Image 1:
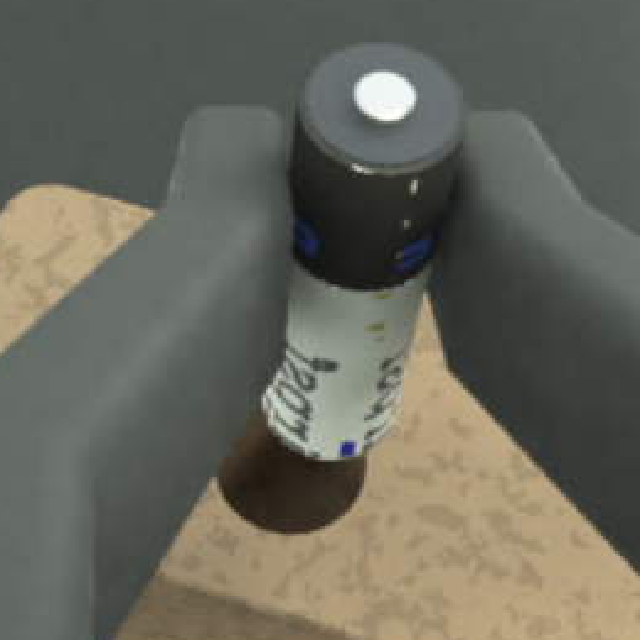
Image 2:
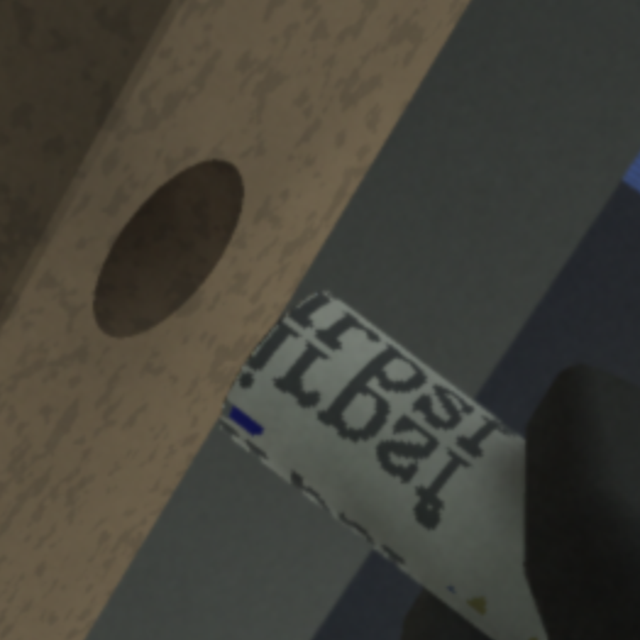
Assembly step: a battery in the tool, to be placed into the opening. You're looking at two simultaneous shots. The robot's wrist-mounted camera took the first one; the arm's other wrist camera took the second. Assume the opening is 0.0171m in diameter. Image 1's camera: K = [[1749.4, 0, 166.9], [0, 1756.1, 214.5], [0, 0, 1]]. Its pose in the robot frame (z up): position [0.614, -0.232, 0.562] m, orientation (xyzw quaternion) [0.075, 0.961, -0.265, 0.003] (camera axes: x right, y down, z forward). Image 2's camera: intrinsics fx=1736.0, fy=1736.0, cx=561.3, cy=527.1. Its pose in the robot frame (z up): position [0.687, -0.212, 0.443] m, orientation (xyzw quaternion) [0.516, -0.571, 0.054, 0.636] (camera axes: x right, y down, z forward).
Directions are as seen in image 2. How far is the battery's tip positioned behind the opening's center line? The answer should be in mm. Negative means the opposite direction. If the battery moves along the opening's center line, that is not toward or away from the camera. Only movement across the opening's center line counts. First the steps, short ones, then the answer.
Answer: Image 2: tip at (273, 359), opening at (170, 250)
Image 1: tip at (328, 401), opening at (289, 461)
Let g be the gap along the axis, d the offset away from image 2's camera, and s the offset downward in image 2
s ≈ 2.0 mm
In image 2 it looks 11.7 mm out along the axis: 0.9 g + 0.44 d = 11.7
In image 1 it looks 6.5 mm out along the axis: 0.39 g + 0.79 d - 0.48 s = 6.5
Solving: g = 11.1 mm, d = 4.0 mm
Answer: 4.0
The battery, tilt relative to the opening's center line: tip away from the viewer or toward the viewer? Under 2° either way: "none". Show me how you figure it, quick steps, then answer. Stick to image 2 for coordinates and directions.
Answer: If it were straight, the battery would be seen about 68° from end-on
It's seen about 75° from end-on
Its back end leans 75 - 68 = 7° away from the viewer, so its tip points toward the viewer
Answer: Toward
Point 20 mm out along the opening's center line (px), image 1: (292, 384)
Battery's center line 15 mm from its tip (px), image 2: (418, 470)
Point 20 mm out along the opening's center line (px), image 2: (359, 394)
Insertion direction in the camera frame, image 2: [-0.78, -0.59, 0.19]
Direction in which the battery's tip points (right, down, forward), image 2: [-0.79, -0.60, 0.08]
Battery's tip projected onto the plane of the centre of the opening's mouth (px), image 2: (173, 283)
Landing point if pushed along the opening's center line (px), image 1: (324, 443)
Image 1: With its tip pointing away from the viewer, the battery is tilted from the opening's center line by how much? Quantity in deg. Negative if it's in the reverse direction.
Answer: -5
